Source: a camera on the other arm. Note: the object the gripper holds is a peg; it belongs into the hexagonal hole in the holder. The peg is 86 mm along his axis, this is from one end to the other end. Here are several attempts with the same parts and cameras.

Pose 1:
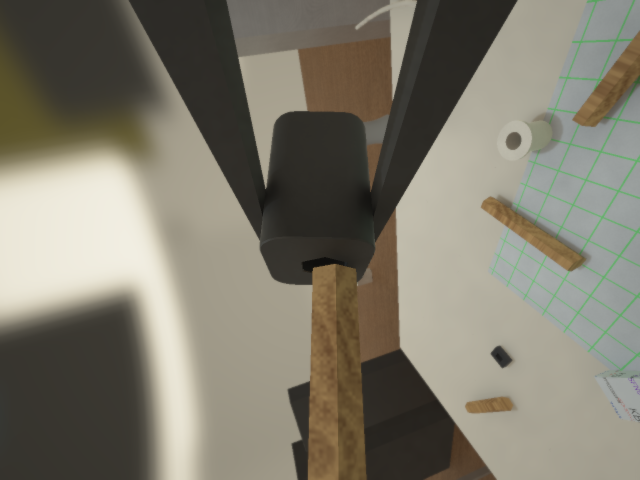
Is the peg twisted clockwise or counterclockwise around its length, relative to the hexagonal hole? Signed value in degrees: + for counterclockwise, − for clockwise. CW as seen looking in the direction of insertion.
-1
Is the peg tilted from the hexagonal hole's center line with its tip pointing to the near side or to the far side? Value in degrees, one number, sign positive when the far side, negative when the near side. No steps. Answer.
0
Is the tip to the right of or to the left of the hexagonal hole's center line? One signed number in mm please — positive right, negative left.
2.8
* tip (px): (333, 272)
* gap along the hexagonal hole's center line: 1.8 mm

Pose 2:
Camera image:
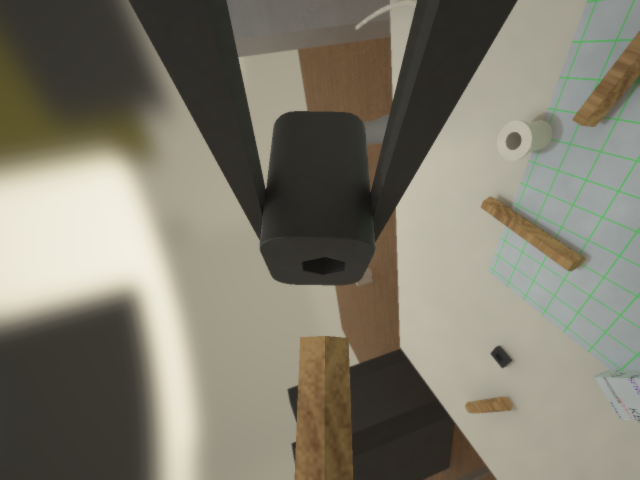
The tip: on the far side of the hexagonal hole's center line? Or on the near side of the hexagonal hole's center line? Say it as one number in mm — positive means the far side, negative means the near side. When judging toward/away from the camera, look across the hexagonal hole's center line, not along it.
0.0
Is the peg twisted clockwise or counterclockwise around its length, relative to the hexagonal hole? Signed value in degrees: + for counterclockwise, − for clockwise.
0
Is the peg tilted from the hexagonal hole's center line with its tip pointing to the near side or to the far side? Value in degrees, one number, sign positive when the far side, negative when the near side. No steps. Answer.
0
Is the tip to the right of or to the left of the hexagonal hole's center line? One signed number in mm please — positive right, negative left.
0.0
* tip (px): (324, 339)
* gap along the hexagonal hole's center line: 21.1 mm

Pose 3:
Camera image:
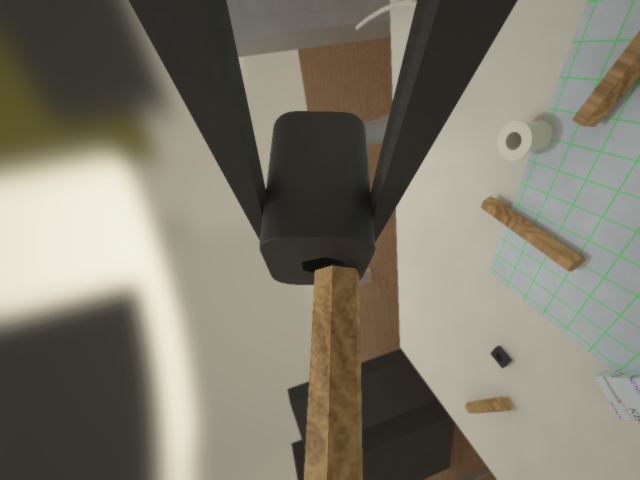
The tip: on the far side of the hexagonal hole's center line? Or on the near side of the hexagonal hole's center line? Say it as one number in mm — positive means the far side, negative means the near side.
2.4
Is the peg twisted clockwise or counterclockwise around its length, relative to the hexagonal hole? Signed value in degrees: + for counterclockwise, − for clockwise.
16
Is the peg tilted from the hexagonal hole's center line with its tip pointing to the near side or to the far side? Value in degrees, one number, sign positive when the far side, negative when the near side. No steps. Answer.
-1
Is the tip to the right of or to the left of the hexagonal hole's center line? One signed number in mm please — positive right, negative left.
4.1
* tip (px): (337, 273)
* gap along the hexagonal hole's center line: 1.2 mm

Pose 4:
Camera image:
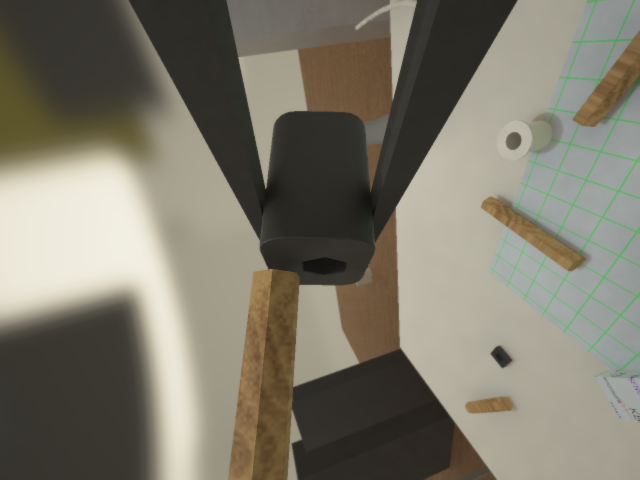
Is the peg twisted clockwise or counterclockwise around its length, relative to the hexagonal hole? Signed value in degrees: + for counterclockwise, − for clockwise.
3
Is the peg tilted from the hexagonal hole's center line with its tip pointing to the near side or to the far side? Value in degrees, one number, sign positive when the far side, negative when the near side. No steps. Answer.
-5
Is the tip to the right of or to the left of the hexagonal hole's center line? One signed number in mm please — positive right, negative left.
-14.1
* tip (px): (277, 275)
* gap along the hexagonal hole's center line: 3.0 mm

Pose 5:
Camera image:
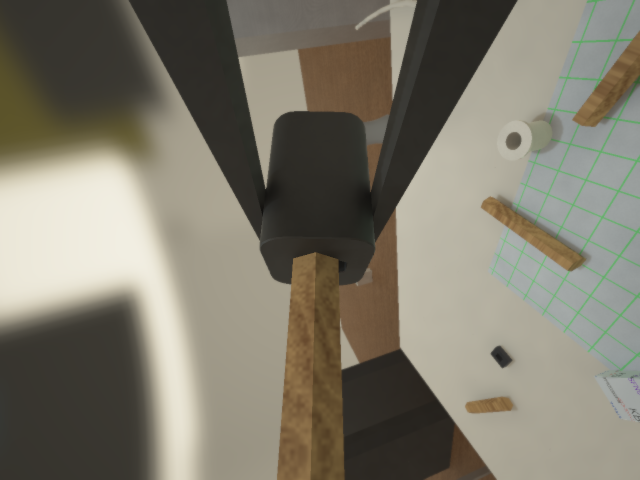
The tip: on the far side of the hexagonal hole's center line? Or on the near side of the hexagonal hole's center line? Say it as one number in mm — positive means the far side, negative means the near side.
-4.2
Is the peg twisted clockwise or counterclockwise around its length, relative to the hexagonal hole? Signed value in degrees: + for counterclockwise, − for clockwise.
0
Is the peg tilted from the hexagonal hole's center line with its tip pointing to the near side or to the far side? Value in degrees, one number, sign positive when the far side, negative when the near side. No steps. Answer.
7
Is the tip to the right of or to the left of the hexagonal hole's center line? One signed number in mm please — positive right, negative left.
-2.6
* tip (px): (315, 265)
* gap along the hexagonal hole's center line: 1.0 mm

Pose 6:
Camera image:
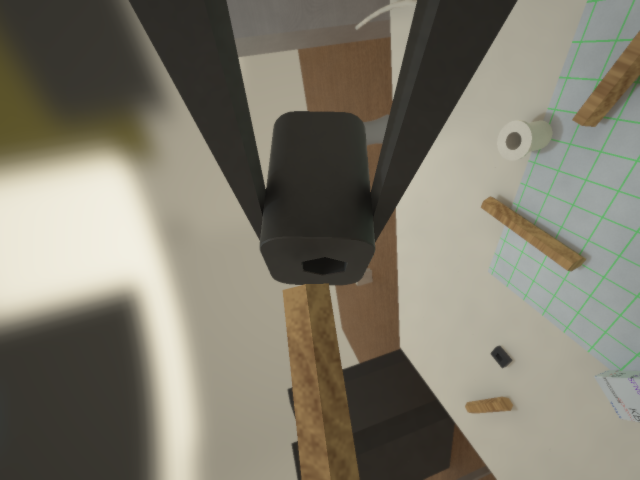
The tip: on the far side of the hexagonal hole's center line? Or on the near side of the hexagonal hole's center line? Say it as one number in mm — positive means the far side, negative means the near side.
-3.0
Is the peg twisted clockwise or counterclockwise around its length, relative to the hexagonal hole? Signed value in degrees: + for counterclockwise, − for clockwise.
0
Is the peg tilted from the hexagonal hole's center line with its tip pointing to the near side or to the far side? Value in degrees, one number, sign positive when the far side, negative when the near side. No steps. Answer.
-6
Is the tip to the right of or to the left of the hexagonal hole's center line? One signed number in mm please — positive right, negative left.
-5.3
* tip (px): (306, 289)
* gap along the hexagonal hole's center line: 7.9 mm

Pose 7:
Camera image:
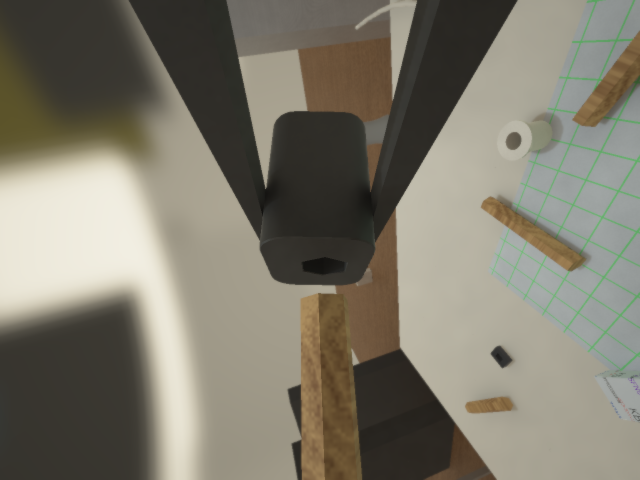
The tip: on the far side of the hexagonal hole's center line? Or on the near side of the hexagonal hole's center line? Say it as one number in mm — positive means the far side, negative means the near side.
1.8
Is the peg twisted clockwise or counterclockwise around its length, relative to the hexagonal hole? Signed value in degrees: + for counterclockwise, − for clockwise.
16
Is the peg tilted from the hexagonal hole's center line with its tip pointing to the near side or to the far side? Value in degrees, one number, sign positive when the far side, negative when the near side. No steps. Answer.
0
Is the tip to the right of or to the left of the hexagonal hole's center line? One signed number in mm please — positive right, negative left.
0.1
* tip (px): (324, 299)
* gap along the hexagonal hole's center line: 9.5 mm

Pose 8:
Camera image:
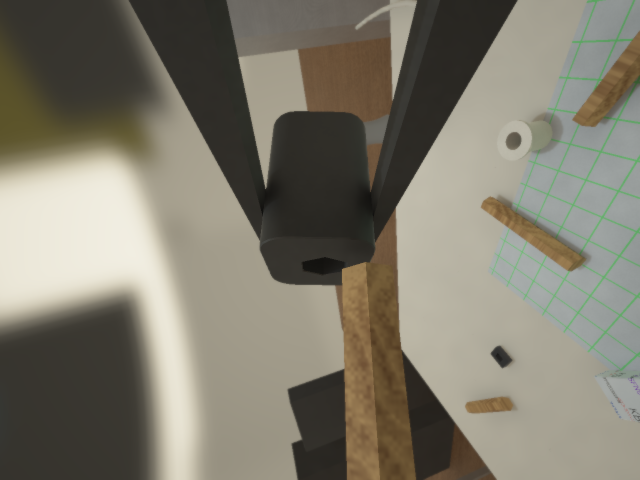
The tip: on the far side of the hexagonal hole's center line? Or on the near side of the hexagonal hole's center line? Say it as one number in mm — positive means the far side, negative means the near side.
-8.7
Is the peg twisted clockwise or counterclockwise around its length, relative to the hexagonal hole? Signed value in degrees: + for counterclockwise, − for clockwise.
14
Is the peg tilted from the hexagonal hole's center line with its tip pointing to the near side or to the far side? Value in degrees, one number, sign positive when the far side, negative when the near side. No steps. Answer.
0
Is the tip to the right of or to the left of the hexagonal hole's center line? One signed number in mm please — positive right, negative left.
12.2
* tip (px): (367, 272)
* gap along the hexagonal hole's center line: 5.1 mm
